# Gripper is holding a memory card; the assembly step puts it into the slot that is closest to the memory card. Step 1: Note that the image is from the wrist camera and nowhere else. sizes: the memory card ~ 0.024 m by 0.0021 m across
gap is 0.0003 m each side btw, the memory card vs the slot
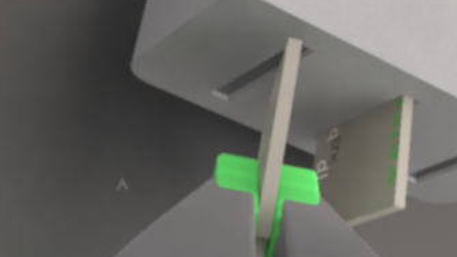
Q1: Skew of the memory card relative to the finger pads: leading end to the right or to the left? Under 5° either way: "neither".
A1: neither
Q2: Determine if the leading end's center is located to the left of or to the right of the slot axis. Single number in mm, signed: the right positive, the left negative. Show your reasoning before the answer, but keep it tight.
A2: Leading end at [283, 75], slot at [259, 73]
Gap along the axis ≈ 2.3 mm
Pushed straight in, it lands at [285, 63]
Its miss has a component of 23.9 px to the right
Scale that way ≈ 6.06 px/mm
Offset = 23.9 / 6.06 = 3.9 mm
Final answer: 3.9
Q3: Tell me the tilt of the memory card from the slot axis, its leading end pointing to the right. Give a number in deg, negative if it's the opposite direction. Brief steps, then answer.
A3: Leading end at [283, 75]
20 mm back along its center line: [264, 189]
If it were straight, that would be at [266, 190]
The difference has a component of 2.1 px to the left
At about 6.6 px/mm, that's 2.1 / 6.6 = 0.3 mm
Its tail end leans asin(0.3 / 20) = 1° that way, so its leading end points to the right
Final answer: 1
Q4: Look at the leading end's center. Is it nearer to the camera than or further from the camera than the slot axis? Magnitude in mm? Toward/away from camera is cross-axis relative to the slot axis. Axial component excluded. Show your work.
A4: Leading end at [283, 75], slot at [259, 73]
Gap along the axis ≈ 2.3 mm
Pushed straight in, it lands at [285, 63]
Its miss has a component of 13.7 px nearer to the camera
Scale that way ≈ 2.95 px/mm
Offset = 13.7 / 2.95 = 4.6 mm
Final answer: nearer, 4.6 mm
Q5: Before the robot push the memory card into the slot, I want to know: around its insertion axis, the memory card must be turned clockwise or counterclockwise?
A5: Clockwise
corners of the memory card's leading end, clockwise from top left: [288, 36], [302, 39], [278, 109], [267, 107]
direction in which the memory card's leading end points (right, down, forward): [0.16, -0.85, 0.51]
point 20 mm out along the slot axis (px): [241, 183]
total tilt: 1°
